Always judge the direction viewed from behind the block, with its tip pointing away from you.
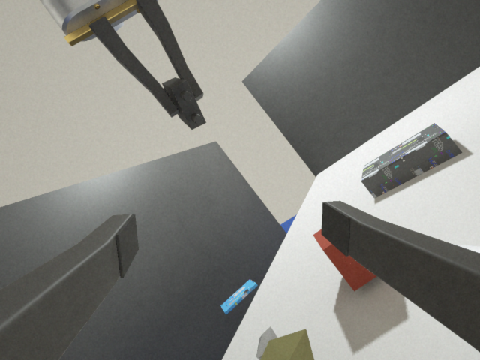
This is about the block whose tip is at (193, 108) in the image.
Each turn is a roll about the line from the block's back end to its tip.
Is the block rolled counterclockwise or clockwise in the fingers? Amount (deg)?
Counterclockwise, 7 degrees
